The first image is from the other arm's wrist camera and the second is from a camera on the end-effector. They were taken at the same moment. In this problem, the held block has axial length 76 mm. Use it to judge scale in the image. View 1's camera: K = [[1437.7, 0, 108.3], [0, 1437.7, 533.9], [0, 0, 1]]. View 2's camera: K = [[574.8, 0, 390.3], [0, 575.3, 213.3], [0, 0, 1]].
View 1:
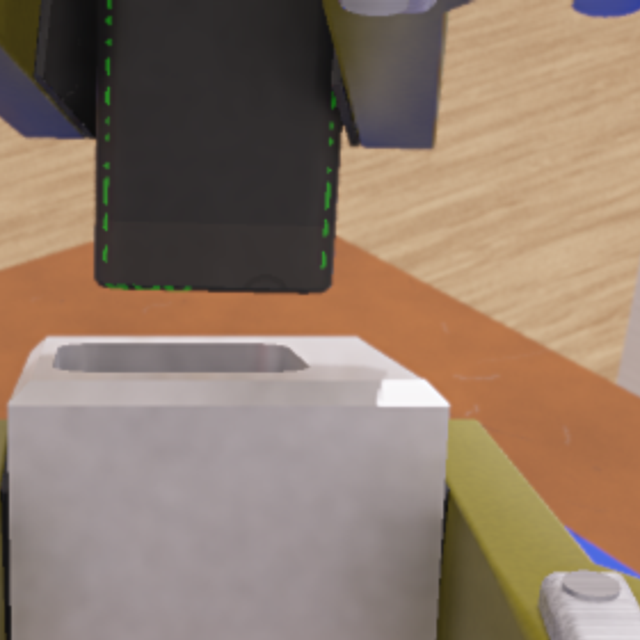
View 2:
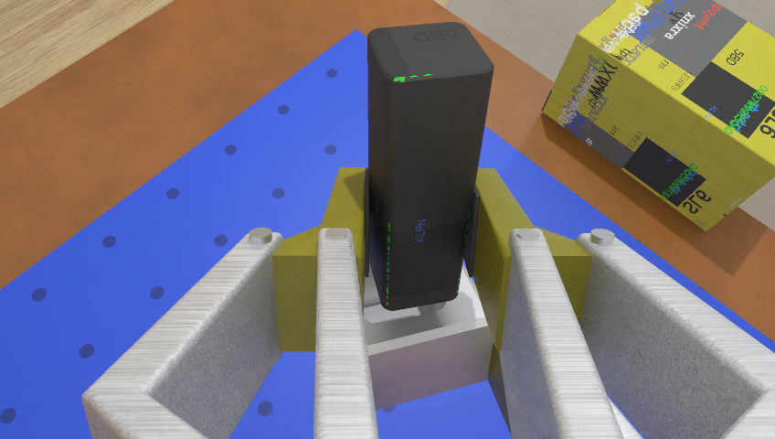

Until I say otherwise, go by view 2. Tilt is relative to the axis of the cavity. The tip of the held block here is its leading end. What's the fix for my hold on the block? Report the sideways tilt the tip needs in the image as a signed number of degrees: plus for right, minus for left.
2.1°
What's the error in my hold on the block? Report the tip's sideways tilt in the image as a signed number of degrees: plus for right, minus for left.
-2.1°
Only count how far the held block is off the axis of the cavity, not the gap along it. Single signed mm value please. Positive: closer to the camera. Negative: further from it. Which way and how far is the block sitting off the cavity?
4.2
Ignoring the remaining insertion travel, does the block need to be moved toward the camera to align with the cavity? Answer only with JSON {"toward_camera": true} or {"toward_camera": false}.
{"toward_camera": false}
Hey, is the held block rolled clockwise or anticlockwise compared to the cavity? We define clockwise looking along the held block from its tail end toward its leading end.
clockwise
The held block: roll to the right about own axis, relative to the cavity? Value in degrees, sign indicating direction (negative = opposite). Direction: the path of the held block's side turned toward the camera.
-3.1
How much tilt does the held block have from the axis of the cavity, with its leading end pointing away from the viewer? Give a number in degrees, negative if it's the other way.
3.2
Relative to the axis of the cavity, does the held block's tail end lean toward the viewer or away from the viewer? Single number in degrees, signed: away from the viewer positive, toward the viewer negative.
-3.2
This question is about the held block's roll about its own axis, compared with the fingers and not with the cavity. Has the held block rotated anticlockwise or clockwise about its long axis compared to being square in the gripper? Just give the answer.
anticlockwise
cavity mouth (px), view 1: (177, 356)
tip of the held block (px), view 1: (211, 276)
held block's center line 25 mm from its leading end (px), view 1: (221, 21)
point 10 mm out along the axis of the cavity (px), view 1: (178, 263)
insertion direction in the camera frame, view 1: [0.00, 0.97, 0.24]
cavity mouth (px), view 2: (397, 286)
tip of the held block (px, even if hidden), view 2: (412, 276)
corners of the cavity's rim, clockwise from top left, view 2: (347, 266), (423, 250), (451, 307), (367, 327)
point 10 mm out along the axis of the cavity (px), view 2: (397, 264)
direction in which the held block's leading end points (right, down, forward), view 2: [-0.02, 0.73, 0.69]
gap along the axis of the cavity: 8.9 mm
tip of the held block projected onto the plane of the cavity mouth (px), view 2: (412, 296)
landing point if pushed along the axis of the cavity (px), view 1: (209, 362)
